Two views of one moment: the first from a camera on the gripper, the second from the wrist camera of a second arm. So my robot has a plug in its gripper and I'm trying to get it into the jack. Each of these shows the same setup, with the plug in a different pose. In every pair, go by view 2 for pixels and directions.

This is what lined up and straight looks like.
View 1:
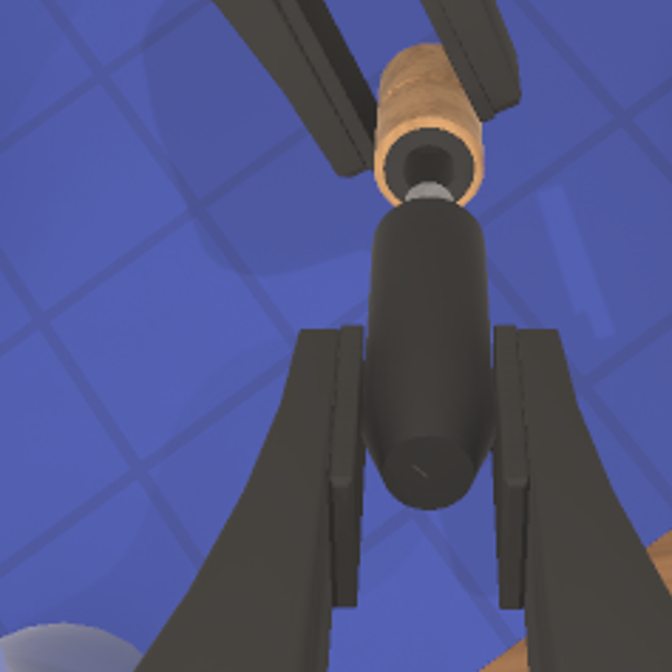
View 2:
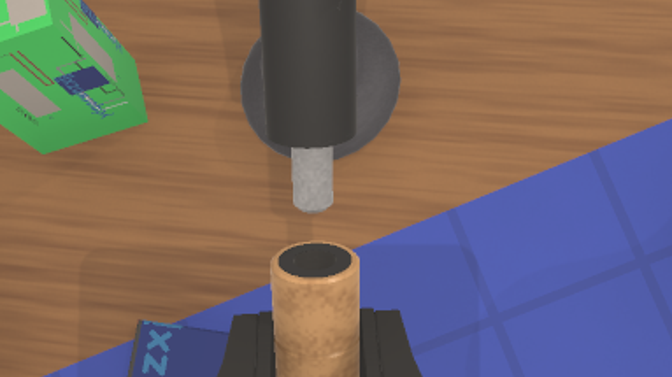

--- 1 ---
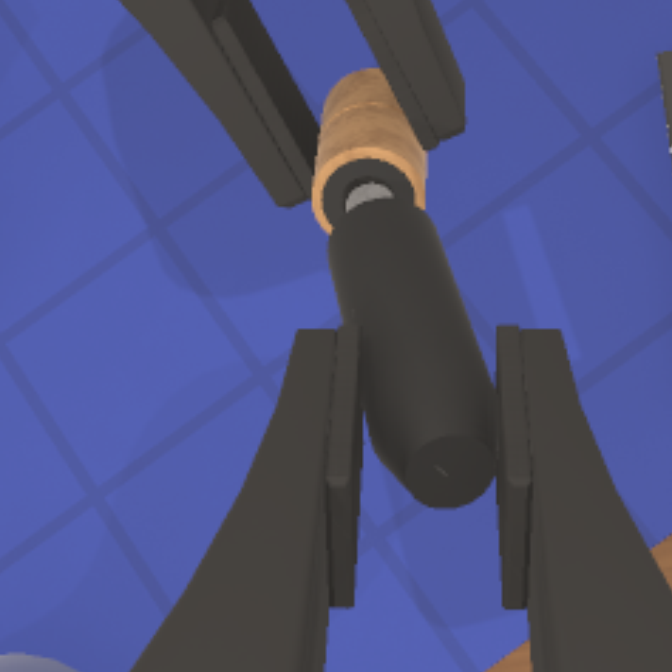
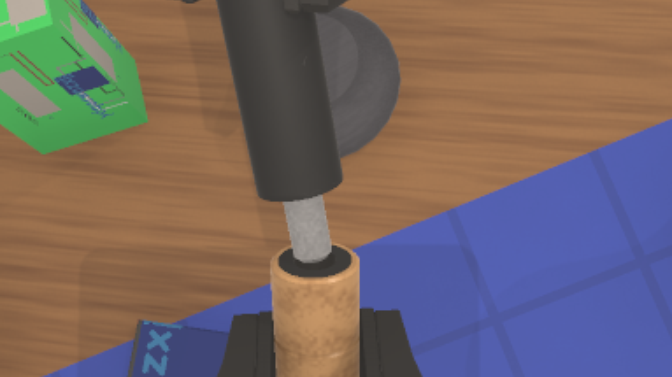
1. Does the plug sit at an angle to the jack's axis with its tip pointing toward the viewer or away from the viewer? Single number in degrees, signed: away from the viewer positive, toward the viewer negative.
-4

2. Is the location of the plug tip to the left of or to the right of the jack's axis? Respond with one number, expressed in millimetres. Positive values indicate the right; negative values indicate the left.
-0.1

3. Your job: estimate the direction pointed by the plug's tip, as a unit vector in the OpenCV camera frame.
[0.18, 0.87, 0.47]
